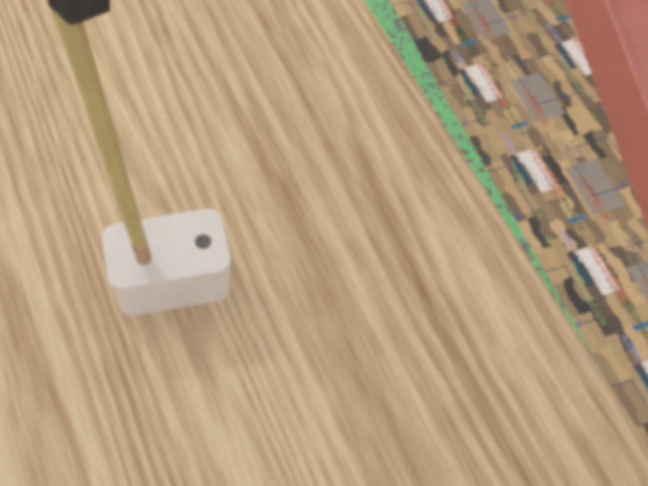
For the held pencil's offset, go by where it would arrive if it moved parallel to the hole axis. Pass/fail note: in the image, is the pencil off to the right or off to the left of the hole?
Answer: Off to the left
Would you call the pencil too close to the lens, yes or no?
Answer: Yes
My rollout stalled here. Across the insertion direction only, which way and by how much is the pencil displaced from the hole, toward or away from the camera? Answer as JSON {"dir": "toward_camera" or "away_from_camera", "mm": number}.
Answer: {"dir": "toward_camera", "mm": 5.7}
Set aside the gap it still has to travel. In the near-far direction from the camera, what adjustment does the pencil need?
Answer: Move it farther from the camera.
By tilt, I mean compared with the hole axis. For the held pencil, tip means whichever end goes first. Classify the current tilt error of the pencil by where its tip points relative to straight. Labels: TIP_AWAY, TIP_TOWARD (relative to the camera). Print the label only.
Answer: TIP_TOWARD
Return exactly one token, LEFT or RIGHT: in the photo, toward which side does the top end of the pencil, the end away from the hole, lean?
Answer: LEFT
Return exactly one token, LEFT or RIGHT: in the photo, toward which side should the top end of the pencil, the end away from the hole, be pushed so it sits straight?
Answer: RIGHT
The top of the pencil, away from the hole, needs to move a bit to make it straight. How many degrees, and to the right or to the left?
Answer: 2° to the right
